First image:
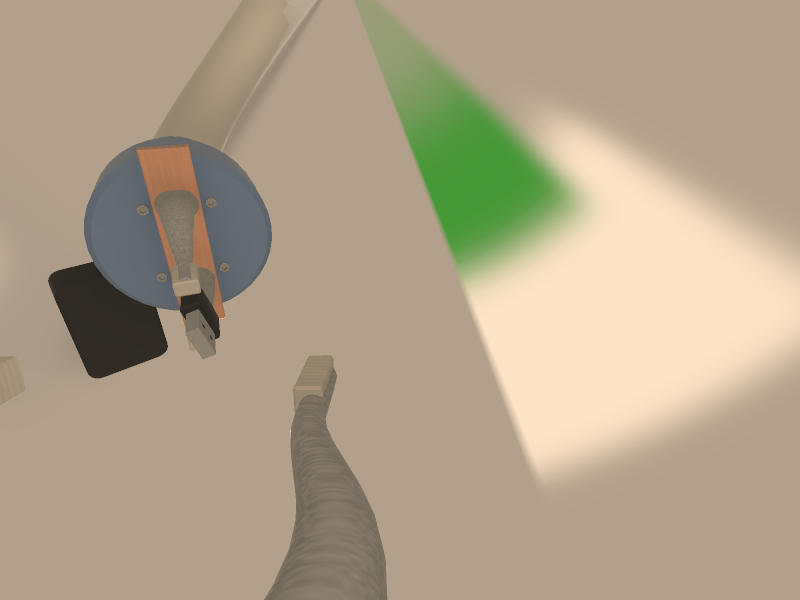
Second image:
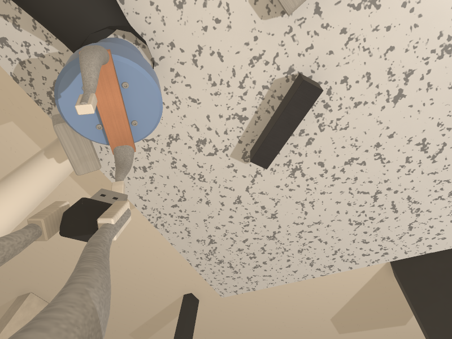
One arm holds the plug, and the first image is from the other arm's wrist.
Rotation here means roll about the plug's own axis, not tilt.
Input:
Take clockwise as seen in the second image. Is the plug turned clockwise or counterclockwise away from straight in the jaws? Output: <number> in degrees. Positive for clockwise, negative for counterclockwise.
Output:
15.4

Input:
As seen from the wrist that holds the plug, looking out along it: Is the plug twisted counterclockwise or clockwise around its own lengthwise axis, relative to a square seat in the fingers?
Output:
clockwise

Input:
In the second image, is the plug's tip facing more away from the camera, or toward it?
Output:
away
